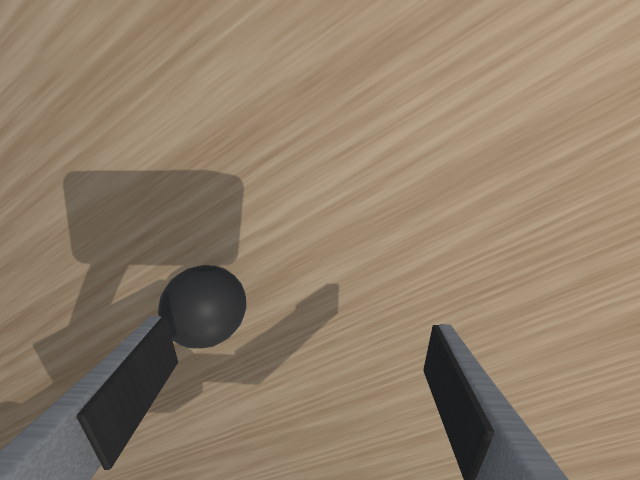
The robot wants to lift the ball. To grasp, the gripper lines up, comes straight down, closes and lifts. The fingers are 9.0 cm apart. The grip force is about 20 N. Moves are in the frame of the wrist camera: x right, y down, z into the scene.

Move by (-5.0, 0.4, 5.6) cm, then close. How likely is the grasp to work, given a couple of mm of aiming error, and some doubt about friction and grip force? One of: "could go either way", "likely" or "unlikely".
likely

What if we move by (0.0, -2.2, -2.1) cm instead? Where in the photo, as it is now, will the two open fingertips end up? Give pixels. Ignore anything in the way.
(133, 287) and (457, 295)

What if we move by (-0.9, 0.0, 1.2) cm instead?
(166, 329) and (392, 336)

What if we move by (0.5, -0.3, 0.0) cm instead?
(186, 331) and (441, 339)

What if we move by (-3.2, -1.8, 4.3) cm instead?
(154, 275) and (330, 279)

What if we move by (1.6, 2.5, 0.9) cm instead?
(225, 396) and (458, 404)

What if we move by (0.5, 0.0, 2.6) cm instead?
(215, 318) and (415, 323)

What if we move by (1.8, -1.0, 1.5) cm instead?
(236, 302) and (458, 307)
